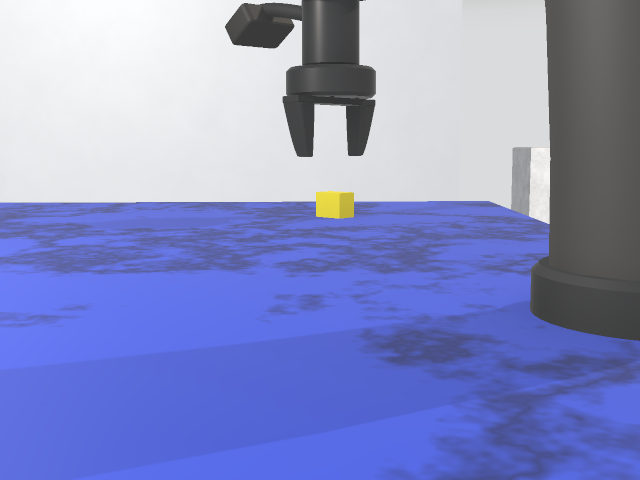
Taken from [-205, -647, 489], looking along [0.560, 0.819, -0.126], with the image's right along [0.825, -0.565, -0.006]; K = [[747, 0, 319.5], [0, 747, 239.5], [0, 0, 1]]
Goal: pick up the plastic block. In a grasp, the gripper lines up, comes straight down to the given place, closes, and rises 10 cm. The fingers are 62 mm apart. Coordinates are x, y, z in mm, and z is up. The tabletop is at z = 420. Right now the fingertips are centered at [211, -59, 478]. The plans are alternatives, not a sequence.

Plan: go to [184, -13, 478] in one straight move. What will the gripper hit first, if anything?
Nothing

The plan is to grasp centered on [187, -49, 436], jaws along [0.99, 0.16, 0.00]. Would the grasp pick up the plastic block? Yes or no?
No

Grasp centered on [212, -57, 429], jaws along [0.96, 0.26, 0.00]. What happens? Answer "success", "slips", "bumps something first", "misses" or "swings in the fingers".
success

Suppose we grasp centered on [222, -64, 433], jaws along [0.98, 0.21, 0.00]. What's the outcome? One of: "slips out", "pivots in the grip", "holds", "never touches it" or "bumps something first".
holds

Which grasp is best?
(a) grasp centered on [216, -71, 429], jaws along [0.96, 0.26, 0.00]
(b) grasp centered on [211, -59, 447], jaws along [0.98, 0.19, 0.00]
(a)

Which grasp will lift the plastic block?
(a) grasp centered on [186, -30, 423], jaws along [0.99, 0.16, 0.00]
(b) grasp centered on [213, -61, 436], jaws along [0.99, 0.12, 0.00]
(b)

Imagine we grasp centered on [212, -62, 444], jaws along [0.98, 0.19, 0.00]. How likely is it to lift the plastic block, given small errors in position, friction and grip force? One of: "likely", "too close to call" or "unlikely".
too close to call

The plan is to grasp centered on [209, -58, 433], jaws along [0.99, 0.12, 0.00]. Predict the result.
It's held firmly, and lifts cleanly.
